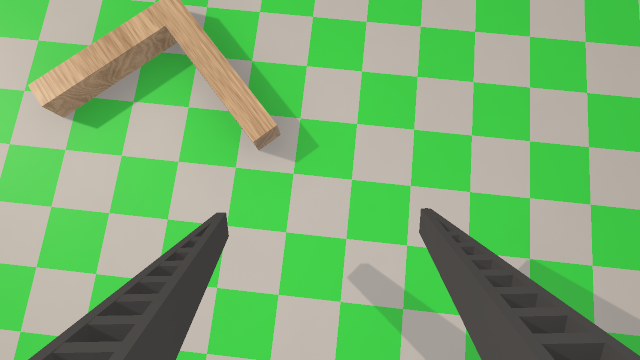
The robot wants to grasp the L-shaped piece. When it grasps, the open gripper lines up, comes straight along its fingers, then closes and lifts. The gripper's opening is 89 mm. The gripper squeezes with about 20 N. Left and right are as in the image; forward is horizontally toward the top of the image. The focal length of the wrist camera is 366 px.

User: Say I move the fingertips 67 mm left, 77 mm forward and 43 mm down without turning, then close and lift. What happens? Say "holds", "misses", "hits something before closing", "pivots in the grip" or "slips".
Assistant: holds

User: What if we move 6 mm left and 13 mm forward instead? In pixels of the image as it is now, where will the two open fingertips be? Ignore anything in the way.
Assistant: (216, 195) and (405, 192)

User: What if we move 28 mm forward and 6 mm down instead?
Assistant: (233, 167) and (413, 163)

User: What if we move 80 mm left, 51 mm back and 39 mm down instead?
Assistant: (94, 324) and (258, 321)
